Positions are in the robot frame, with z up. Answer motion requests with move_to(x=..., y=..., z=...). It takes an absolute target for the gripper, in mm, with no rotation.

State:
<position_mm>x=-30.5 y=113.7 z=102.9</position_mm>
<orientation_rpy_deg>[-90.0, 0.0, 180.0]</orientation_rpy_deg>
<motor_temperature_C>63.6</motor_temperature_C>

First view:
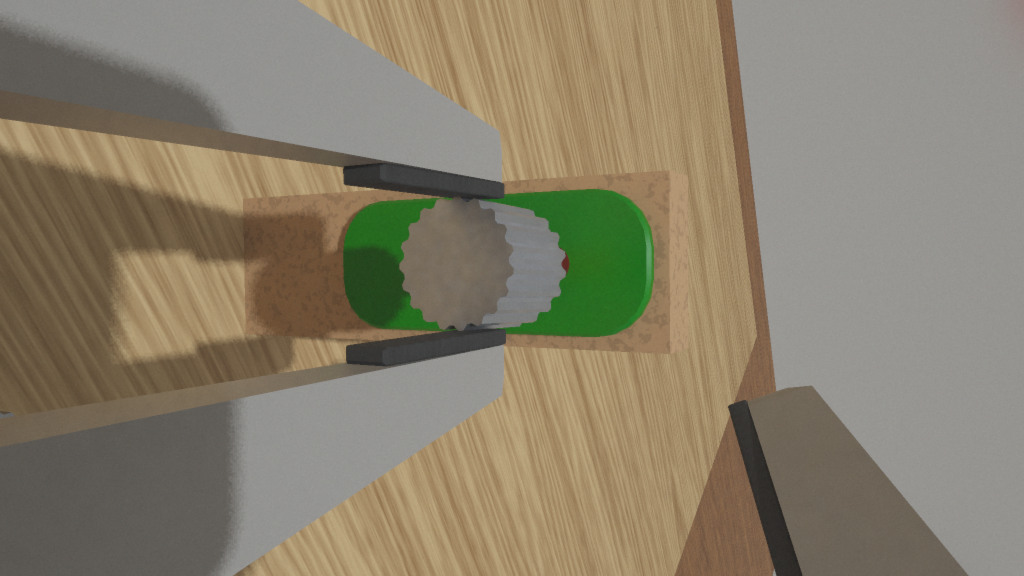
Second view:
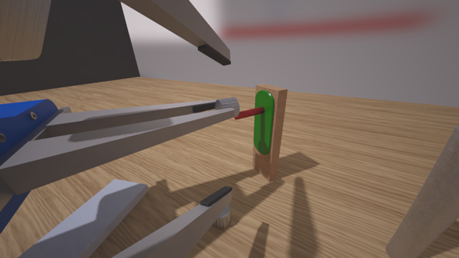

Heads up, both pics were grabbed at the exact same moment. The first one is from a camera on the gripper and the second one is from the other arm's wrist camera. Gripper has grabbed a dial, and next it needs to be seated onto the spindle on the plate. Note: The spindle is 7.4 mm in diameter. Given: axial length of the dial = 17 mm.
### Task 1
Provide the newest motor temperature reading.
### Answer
63.6 C

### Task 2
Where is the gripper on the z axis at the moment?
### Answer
102.9

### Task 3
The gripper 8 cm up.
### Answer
move_to(x=-30.5, y=113.7, z=182.9)
